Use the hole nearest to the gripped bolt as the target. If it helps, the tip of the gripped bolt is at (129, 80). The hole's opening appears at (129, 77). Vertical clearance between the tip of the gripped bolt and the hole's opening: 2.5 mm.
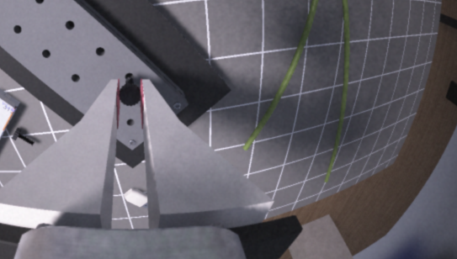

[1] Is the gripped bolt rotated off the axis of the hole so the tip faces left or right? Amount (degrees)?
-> 1° left

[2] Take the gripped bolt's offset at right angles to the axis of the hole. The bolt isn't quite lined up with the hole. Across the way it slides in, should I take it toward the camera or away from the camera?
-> toward

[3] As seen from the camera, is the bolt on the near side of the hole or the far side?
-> far
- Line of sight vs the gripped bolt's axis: 24°
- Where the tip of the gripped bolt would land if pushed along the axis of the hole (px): (129, 79)
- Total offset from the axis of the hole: 1 mm
